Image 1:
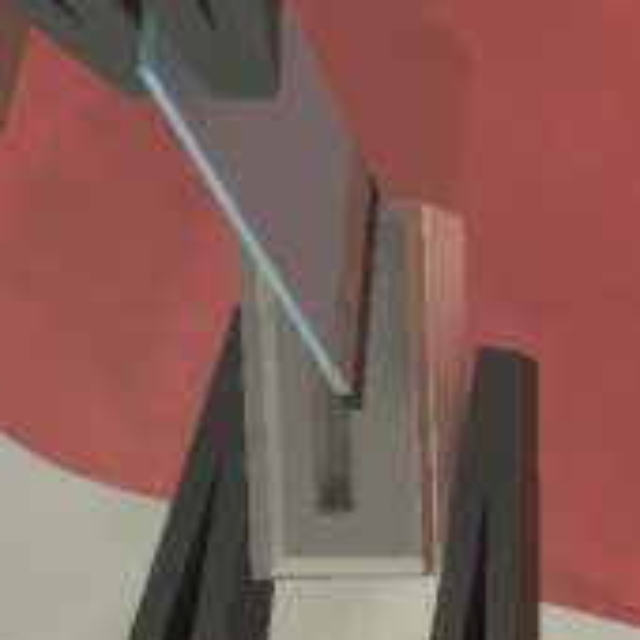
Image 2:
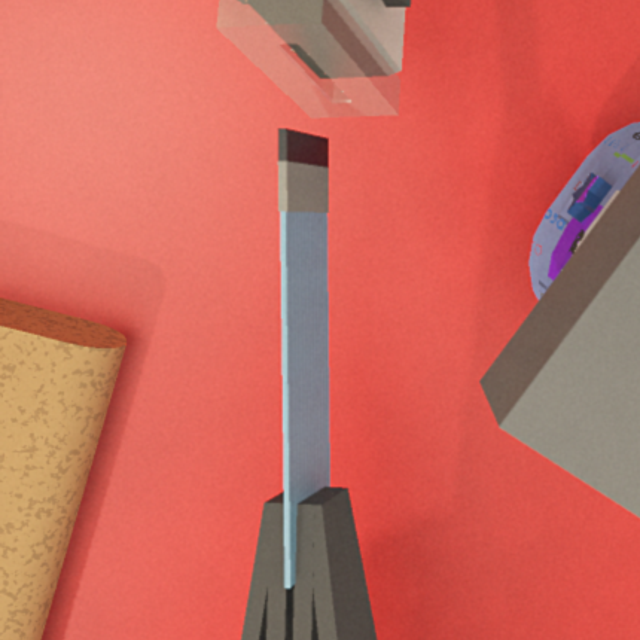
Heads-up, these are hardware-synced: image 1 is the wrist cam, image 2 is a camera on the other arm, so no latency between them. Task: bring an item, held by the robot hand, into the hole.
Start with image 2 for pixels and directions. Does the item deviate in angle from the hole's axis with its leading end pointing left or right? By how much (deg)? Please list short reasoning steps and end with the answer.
Leading end at [304, 133]
30 mm back along its center line: [307, 367]
If it were straight, that would be at [285, 367]
The difference has a component of 22.3 px right
At about 8.31 px/mm, that's 22.3 / 8.31 = 2.7 mm
Its back end leans asin(2.7 / 30) = 5° that way, so its leading end points left
=> Left, 5°
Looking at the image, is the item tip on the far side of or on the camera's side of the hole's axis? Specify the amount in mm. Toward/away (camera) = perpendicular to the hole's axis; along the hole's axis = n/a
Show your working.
Leading end at [304, 133], hole at [315, 75]
Gap along the axis ≈ 5.1 mm
Pushed straight in, it lands at [307, 95]
Its miss has a component of 21.3 px away from the camera
Scale that way ≈ 3.11 px/mm
Offset = 21.3 / 3.11 = 6.8 mm
=> Far side, 6.8 mm
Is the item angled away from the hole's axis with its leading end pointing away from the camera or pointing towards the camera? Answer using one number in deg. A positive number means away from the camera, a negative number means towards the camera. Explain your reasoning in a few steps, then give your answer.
If it were straight, the item would be seen about 70° from end-on
It's seen about 86° from end-on
Its back end leans 86 - 70 = 16° away from the camera, so its leading end points towards the camera
=> -16
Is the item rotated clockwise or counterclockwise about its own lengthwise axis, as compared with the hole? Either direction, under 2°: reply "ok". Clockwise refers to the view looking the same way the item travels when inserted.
Clockwise
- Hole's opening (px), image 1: [330, 389]
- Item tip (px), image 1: [363, 301]
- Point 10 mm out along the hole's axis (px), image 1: [298, 388]
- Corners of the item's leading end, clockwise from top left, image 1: [364, 192], [380, 193], [362, 410], [346, 410]
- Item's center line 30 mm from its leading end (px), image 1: [273, 129]
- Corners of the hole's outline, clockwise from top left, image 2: [277, 45], [296, 44], [349, 101], [332, 102]
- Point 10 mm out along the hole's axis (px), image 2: [309, 153]
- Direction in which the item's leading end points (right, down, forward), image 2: [0.01, -1.00, -0.07]
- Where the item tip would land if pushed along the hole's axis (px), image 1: [377, 303]
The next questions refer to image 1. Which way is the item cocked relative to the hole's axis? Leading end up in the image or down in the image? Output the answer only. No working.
Down
